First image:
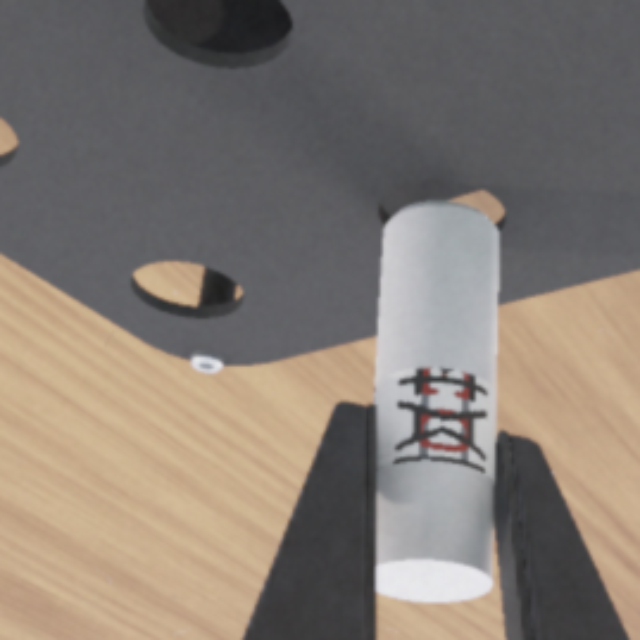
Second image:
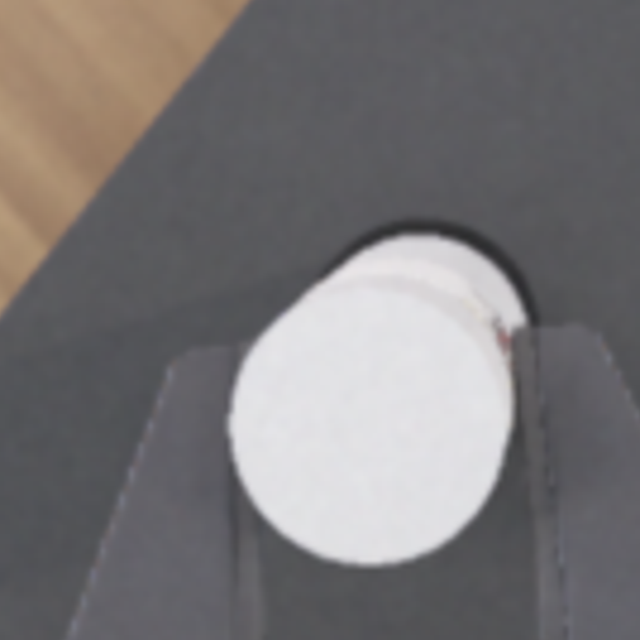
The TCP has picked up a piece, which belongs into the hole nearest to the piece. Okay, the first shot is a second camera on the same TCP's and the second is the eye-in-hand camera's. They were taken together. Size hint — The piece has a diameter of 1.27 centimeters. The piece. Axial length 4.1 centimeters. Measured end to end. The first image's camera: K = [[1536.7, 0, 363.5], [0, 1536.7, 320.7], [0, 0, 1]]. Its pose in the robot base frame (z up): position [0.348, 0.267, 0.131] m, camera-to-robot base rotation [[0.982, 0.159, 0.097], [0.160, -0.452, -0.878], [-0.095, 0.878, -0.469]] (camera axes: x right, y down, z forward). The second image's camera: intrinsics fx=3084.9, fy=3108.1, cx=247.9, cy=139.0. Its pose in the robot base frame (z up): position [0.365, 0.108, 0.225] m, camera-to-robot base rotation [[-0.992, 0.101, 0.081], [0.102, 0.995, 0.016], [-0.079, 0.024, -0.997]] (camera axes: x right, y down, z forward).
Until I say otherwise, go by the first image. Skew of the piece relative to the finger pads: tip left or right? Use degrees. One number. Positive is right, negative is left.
-4

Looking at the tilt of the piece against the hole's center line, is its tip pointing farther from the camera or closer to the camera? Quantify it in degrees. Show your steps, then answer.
Tip at (441, 228)
30 mm back along its center line: (431, 481)
If it were straight, that would be at (420, 479)
The difference has a component of 0.6 px farther from the camera
At about 3.76 px/mm, that's 0.6 / 3.76 = 0.2 mm
Its back end leans asin(0.2 / 30) = 0° that way
Final answer: 0°

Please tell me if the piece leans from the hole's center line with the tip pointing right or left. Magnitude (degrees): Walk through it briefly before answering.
Tip at (441, 228)
30 mm back along its center line: (431, 481)
If it were straight, that would be at (420, 479)
The difference has a component of 11.4 px right
At about 9.88 px/mm, that's 11.4 / 9.88 = 1.2 mm
Its back end leans asin(1.2 / 30) = 2° that way, so its tip points left
Final answer: left, 2°
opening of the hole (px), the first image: (441, 215)
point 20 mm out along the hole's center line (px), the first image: (428, 376)
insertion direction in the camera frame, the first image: [0.10, -0.88, 0.47]
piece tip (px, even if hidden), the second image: (420, 343)
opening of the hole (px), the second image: (422, 337)
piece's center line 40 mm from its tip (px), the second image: (368, 424)
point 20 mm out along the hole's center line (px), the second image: (414, 370)
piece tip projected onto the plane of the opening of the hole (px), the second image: (421, 340)
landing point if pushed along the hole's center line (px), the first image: (442, 214)

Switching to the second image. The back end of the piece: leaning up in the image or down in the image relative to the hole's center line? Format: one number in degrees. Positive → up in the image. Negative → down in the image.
0

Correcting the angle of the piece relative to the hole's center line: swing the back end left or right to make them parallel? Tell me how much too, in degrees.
right, 2°

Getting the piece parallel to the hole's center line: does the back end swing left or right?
right
